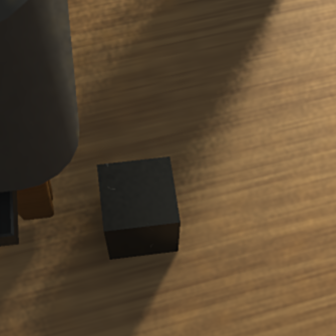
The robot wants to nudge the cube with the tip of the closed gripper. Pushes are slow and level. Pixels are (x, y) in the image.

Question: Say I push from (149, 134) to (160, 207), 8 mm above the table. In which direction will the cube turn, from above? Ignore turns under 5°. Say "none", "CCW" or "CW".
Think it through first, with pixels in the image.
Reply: In the image, it goes mostly down.
The center of mass is at (138, 209). Projected to the push's height, it's at (139, 215).
The push's line passes right of the center of mass.
Pushing down, right of the center of mass, turns it clockwise.
Answer: CW
